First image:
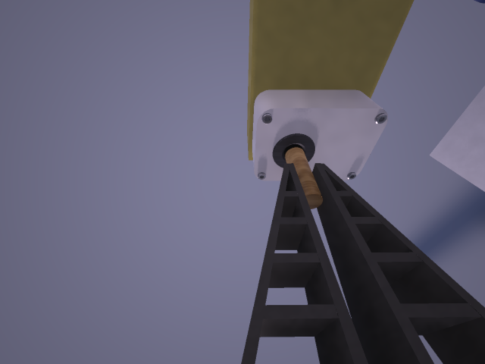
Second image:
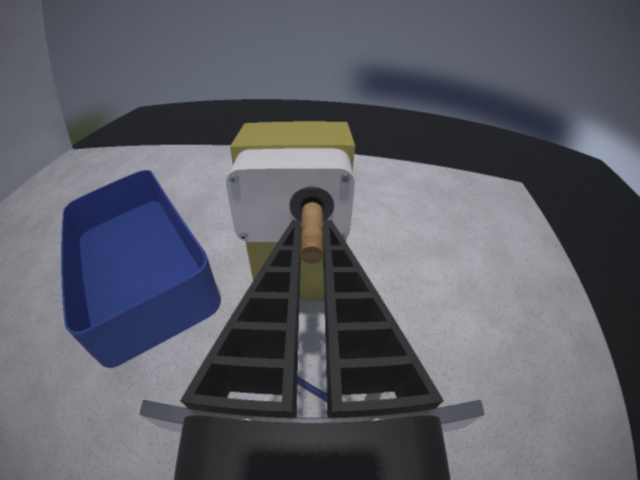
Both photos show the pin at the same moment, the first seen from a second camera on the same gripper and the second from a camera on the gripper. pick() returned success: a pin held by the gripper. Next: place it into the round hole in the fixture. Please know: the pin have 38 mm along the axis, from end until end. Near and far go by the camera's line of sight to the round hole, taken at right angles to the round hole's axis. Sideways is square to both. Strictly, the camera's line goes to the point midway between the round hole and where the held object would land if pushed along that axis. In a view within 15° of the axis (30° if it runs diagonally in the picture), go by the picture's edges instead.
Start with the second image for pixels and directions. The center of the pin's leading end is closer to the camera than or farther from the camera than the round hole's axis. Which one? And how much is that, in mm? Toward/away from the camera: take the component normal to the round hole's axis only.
farther, 0.7 mm
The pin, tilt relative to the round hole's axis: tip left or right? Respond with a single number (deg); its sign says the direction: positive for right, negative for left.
0
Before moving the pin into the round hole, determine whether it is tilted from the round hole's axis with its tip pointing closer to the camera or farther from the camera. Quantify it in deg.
0°
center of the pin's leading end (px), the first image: x=294, y=155
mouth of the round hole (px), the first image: x=293, y=153
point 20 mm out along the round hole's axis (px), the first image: x=300, y=174
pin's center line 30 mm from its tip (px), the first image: x=306, y=190
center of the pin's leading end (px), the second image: x=312, y=210
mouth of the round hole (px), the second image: x=311, y=207
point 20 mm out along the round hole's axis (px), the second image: x=311, y=228
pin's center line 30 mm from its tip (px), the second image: x=311, y=244
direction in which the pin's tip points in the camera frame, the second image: [0.00, -0.64, 0.77]
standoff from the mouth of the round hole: 3.0 mm
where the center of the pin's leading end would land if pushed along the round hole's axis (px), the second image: x=312, y=208
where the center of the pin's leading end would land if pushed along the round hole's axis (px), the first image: x=293, y=152
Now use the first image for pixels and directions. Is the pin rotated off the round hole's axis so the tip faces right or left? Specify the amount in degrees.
0°
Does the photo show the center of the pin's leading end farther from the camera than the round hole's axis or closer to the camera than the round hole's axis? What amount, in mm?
closer, 0.7 mm
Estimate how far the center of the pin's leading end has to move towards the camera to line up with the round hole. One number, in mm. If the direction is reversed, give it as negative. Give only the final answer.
-0.7
